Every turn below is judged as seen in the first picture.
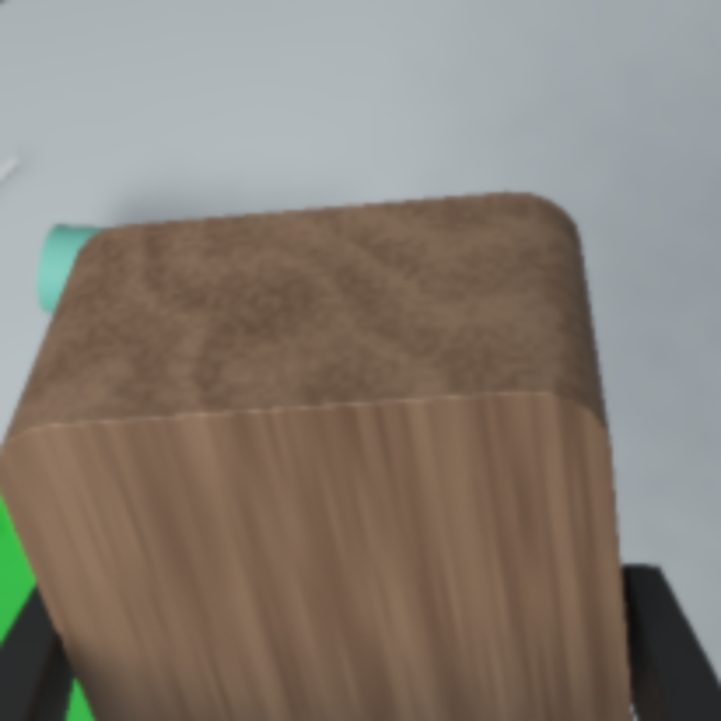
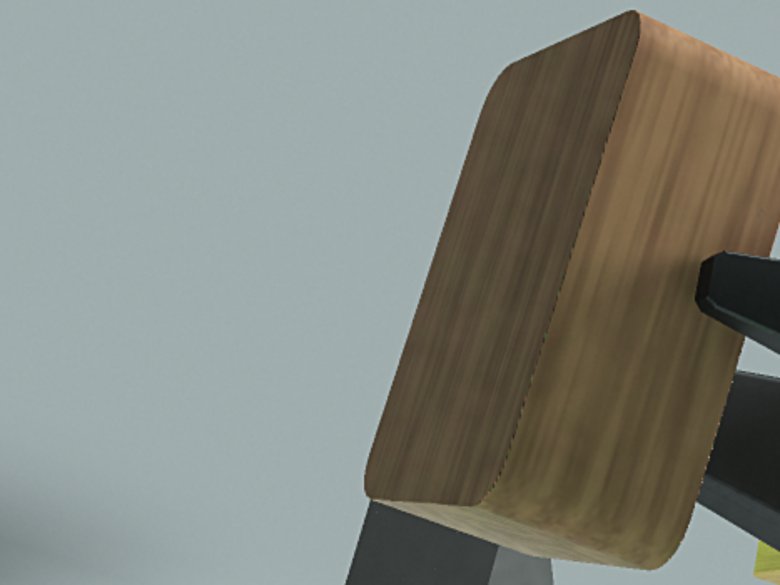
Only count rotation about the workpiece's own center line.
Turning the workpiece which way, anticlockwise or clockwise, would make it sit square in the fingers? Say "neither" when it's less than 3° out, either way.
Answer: clockwise
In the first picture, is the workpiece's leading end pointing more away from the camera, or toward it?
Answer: away
